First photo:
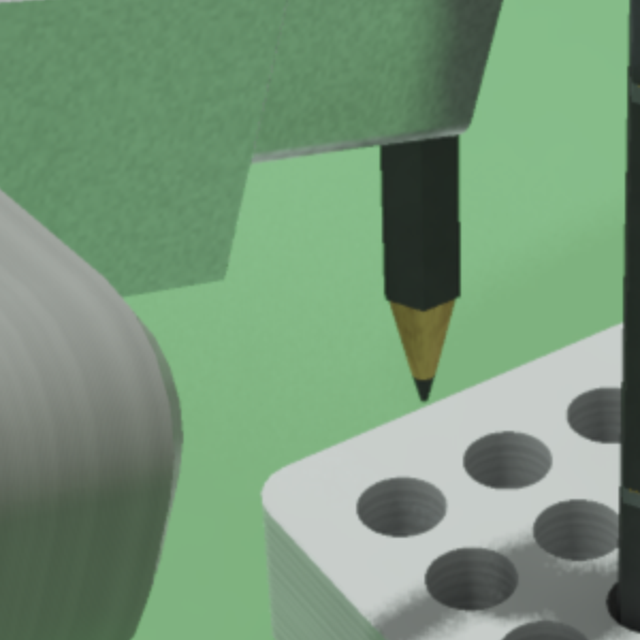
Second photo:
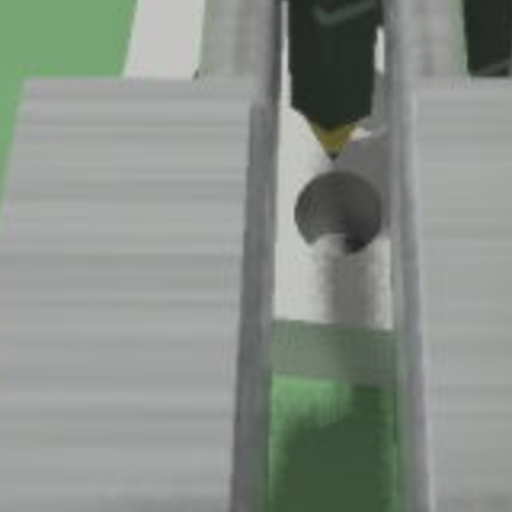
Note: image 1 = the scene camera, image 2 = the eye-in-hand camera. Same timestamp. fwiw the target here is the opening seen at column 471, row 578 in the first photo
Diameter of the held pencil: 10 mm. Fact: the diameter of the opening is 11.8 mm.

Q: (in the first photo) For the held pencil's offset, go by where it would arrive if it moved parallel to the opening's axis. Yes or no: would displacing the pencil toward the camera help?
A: No
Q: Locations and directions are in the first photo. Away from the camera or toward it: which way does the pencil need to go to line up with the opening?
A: away
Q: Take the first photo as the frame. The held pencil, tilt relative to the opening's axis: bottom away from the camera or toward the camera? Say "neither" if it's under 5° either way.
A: neither
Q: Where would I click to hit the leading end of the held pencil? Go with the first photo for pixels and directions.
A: [424, 399]
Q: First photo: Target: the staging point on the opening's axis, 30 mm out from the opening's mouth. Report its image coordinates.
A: [467, 393]
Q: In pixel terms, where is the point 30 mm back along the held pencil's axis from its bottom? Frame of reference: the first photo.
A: [420, 194]
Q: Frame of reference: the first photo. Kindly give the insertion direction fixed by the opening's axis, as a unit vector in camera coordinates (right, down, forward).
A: [0.02, 0.76, 0.65]
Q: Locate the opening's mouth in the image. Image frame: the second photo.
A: [338, 212]
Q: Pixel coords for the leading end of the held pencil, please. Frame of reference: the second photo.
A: [333, 156]
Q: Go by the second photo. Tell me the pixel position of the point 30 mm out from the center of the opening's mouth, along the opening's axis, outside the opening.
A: [335, 113]
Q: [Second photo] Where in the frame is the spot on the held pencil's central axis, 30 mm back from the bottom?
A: [333, 33]
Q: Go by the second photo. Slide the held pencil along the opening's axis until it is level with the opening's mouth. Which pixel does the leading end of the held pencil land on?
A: [336, 259]
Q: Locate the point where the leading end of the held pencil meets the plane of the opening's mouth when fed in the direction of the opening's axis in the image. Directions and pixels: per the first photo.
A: [430, 599]
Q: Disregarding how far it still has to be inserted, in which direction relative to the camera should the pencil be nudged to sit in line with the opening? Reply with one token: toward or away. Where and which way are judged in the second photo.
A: away
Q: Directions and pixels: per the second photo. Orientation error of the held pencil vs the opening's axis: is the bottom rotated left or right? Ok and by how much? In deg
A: left, 1°
